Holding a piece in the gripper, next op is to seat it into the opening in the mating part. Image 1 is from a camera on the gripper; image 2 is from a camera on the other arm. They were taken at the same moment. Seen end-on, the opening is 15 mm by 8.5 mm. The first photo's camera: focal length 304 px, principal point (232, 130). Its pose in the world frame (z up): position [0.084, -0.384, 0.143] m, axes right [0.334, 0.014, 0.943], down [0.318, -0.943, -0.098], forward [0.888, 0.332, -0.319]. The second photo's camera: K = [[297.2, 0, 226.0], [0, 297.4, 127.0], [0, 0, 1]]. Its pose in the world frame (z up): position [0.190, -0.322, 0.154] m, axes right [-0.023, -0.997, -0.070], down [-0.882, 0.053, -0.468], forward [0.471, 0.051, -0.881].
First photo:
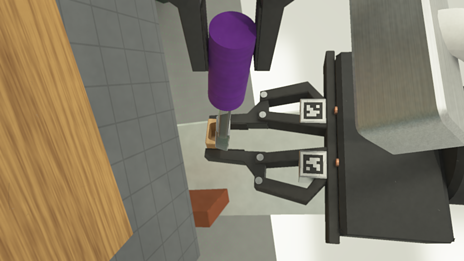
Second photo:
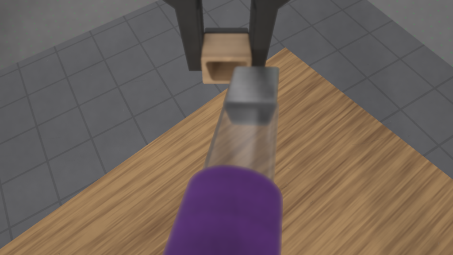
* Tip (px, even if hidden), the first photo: (221, 140)
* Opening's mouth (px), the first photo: (215, 131)
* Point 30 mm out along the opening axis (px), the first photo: (211, 114)
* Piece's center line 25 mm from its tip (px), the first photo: (223, 119)
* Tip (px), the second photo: (256, 76)
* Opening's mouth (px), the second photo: (226, 71)
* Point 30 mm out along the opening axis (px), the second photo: (226, 128)
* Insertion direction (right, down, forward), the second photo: [0.00, -0.69, 0.73]
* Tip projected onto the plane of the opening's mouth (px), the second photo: (254, 57)
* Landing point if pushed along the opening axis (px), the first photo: (222, 146)
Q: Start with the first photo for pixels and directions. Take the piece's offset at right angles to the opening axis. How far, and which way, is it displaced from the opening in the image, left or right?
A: 2.9 mm right
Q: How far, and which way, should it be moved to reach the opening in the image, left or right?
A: 2.9 mm left
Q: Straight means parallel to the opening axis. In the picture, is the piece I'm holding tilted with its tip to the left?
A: Yes
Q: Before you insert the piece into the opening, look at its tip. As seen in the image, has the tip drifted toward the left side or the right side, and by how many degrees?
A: The left side, 7 degrees
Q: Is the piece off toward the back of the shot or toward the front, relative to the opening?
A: Toward the front
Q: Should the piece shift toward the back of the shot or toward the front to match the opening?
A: Toward the back
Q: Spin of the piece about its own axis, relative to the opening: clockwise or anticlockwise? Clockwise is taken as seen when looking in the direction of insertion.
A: Anticlockwise
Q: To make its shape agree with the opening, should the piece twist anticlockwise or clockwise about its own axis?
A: Clockwise
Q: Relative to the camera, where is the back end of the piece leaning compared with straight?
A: Away from the camera
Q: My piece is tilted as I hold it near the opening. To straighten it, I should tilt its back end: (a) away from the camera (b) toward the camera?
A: b
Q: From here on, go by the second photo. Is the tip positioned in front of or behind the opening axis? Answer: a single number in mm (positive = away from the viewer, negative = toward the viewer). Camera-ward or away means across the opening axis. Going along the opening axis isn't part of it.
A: -5.0
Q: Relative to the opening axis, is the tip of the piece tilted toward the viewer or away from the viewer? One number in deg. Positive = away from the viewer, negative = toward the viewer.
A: 5
